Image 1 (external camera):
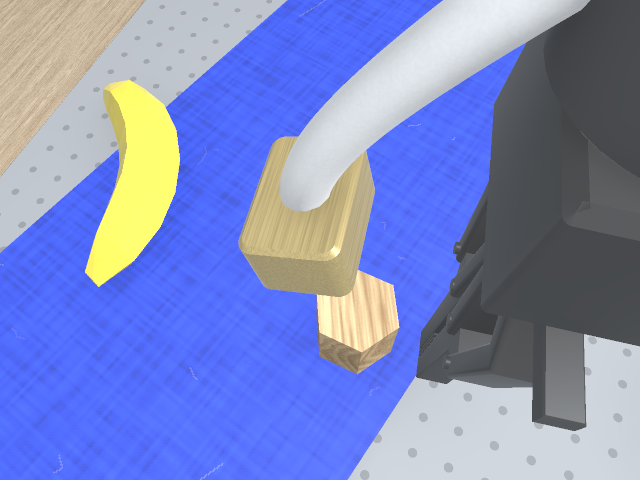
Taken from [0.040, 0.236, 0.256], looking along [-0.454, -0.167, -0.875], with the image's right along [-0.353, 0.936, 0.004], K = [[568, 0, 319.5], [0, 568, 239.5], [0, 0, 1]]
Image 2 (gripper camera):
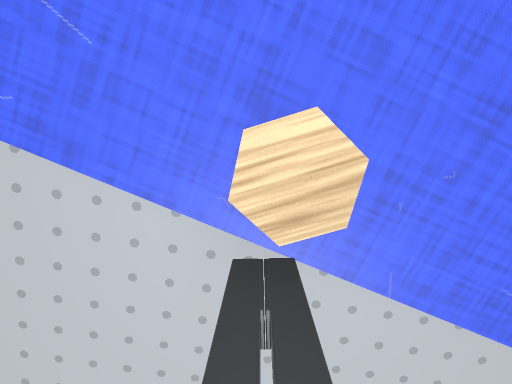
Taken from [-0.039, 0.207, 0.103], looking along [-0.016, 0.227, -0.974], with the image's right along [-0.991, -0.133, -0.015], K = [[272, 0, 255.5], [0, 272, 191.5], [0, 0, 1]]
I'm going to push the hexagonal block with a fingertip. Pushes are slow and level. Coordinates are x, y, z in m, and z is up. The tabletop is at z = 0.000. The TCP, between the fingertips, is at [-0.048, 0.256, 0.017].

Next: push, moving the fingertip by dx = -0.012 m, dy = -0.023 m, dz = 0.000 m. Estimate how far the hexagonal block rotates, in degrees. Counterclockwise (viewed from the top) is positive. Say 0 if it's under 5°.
15
